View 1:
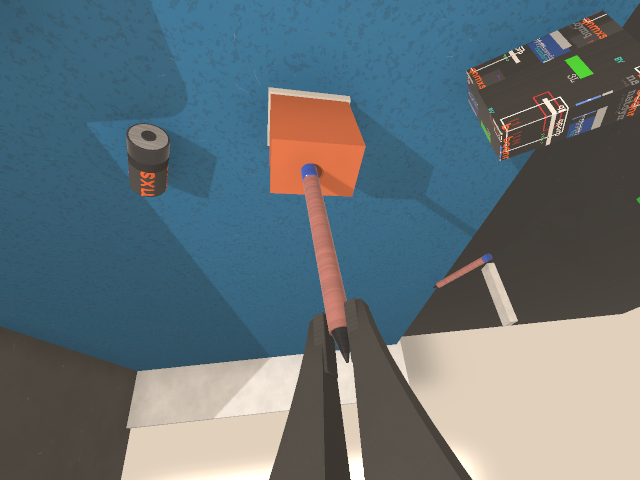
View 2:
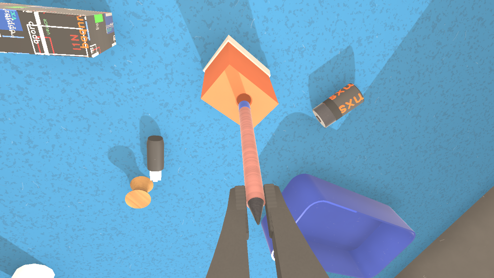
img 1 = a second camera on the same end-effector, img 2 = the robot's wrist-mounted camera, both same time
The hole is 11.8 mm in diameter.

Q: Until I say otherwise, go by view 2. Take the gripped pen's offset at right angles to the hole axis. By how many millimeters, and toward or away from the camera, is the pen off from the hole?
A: 4.0 mm away from the camera.
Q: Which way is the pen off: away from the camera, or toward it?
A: away
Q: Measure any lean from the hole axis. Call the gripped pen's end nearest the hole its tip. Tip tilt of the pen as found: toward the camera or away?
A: As found, the tip is tilted 2° away from the camera.
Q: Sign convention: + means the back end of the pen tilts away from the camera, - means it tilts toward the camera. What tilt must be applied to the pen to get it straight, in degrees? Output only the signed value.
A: +2
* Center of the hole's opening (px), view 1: [312, 173]
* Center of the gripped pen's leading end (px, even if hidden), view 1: [308, 169]
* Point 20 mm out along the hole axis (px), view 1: [315, 194]
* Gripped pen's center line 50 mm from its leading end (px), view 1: [321, 231]
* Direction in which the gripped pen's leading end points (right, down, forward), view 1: [-0.16, -0.76, 0.63]
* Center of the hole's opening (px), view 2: [243, 100]
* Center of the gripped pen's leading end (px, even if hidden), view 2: [244, 105]
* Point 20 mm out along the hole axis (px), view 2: [245, 113]
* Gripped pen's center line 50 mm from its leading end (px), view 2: [248, 140]
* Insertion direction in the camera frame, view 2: [-0.07, -0.60, 0.79]
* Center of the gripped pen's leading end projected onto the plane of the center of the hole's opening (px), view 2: [244, 105]
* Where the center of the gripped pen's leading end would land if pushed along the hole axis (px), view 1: [308, 169]
